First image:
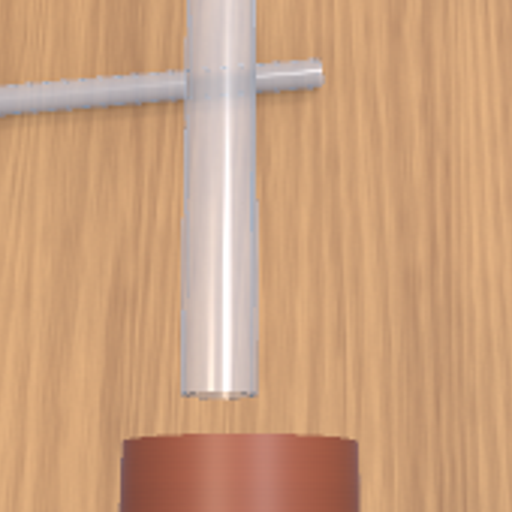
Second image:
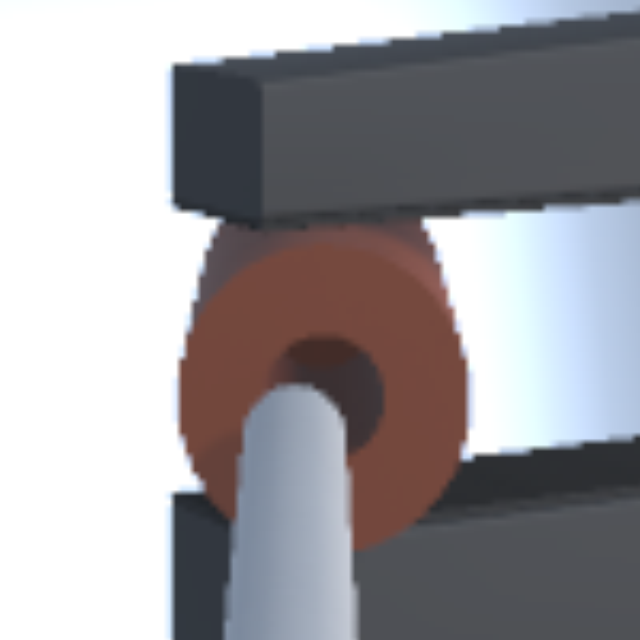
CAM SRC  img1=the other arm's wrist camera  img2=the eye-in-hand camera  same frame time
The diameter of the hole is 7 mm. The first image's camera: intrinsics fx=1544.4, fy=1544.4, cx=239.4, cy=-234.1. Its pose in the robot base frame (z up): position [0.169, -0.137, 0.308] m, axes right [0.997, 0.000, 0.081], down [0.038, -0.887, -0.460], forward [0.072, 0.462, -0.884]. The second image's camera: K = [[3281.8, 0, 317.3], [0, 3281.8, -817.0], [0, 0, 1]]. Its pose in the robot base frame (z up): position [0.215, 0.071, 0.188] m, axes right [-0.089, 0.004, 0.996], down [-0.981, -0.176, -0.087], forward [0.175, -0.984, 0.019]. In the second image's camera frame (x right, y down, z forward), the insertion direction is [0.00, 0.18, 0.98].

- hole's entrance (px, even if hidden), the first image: [239, 442]
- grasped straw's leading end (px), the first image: [218, 394]
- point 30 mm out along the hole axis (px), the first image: [239, 41]
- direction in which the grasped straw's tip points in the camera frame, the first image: [0.00, 0.89, -0.46]
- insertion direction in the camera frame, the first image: [0.00, 0.89, -0.46]
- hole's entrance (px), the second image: [323, 398]
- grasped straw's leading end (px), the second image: [294, 438]
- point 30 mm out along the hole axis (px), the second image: [326, 514]
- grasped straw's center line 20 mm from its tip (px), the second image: [292, 517]
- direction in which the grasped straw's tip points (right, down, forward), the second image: [0.00, 0.18, 0.98]
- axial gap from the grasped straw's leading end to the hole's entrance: 3.4 mm
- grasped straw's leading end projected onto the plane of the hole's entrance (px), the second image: [294, 427]
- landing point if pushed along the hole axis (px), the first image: [218, 444]
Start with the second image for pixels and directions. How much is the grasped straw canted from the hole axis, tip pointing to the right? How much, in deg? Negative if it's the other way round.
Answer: 0.0
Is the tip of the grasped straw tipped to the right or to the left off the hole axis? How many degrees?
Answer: 0.0°
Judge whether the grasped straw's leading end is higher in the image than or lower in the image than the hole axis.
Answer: lower
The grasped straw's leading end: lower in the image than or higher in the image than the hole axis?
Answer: lower
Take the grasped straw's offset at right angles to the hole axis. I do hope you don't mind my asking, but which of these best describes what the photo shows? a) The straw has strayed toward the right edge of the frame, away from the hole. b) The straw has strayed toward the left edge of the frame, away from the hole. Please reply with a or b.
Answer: b
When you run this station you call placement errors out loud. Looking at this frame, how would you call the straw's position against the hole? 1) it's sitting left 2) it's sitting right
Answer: 1
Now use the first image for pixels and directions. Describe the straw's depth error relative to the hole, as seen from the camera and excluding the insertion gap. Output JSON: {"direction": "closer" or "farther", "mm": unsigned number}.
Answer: {"direction": "farther", "mm": 1.7}
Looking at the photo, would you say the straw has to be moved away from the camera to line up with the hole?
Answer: No
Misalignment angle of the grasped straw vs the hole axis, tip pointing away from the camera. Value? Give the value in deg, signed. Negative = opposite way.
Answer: 0.0
